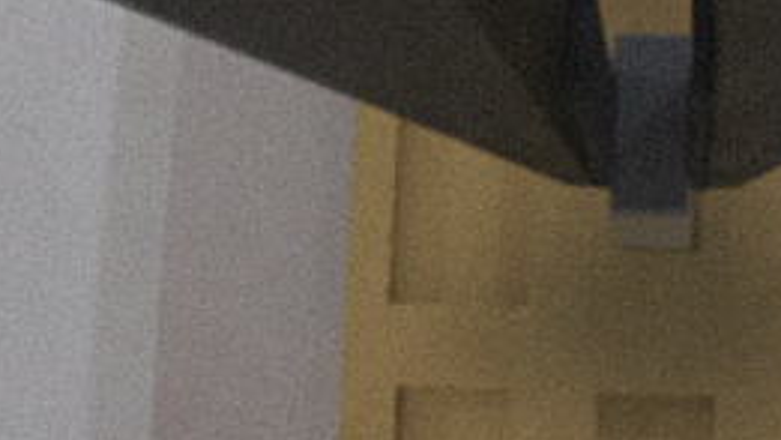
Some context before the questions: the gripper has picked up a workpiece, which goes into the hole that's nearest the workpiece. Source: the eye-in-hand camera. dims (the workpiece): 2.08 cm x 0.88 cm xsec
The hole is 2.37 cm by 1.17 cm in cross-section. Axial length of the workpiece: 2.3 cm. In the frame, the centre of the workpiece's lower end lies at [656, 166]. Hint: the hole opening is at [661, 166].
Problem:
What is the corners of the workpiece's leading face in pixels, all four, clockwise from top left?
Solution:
[628, 91], [688, 92], [685, 244], [624, 242]
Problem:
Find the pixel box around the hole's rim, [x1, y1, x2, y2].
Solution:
[616, 83, 704, 250]
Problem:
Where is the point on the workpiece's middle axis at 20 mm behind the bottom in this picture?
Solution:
[652, 127]
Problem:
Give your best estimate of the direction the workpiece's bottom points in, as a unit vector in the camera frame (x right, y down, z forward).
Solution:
[0.02, 0.14, 0.99]
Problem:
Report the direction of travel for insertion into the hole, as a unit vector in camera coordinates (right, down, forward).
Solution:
[0.02, 0.14, 0.99]
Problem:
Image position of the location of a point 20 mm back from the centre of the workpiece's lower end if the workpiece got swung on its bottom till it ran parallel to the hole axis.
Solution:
[652, 127]
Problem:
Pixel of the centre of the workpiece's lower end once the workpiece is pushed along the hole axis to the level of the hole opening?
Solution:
[660, 196]
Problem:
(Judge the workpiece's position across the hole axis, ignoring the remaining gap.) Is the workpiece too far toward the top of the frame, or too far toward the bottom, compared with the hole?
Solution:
Too far toward the bottom
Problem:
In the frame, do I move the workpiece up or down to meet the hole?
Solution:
up
